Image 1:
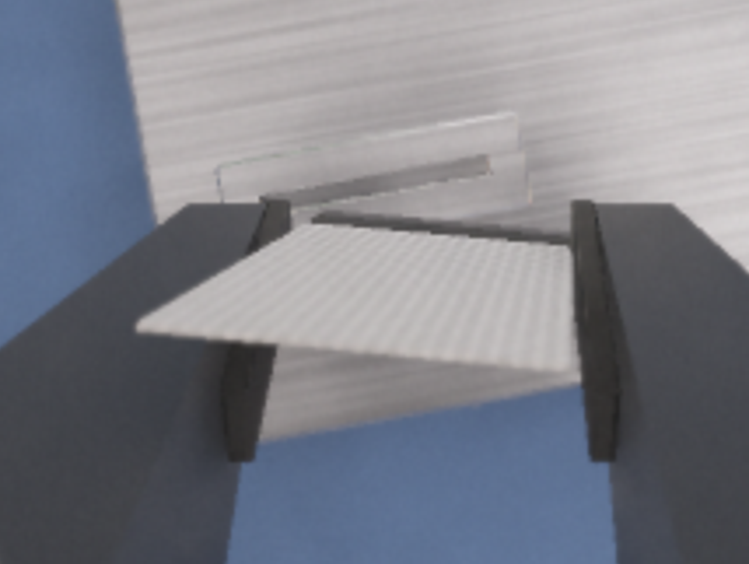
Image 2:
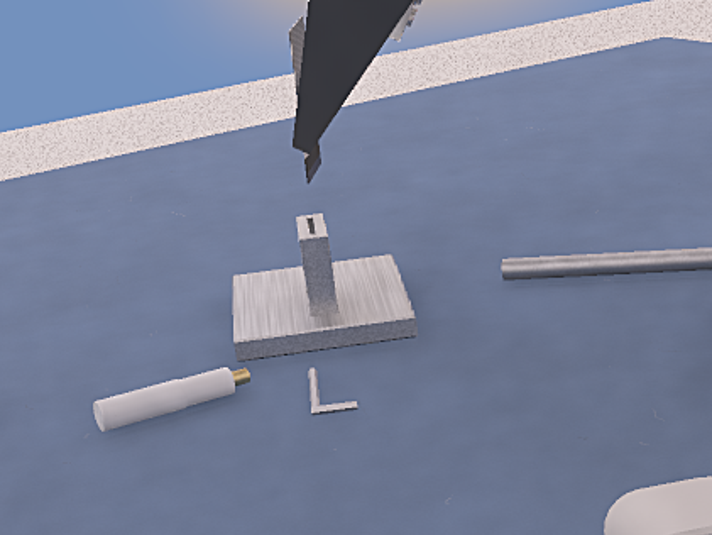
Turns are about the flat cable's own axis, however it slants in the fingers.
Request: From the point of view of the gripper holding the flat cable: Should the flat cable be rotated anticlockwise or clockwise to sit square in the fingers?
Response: Anticlockwise
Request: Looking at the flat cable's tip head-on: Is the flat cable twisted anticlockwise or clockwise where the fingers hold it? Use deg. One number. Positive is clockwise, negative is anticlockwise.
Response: -5
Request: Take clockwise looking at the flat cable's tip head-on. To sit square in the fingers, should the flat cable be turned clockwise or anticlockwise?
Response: Clockwise
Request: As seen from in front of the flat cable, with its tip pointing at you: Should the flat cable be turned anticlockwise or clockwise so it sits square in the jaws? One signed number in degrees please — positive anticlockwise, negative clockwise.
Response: -5
